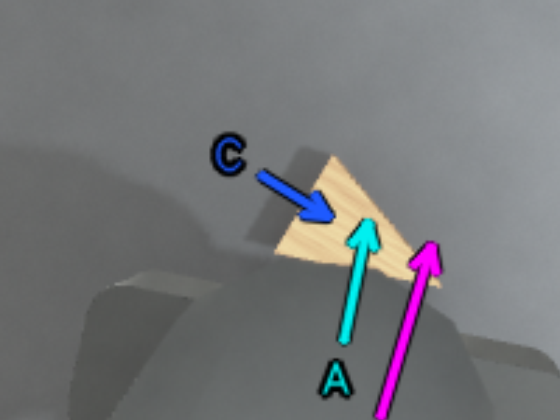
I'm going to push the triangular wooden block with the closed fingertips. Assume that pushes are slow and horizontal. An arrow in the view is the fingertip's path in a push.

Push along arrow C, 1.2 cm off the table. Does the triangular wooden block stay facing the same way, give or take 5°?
Yes.
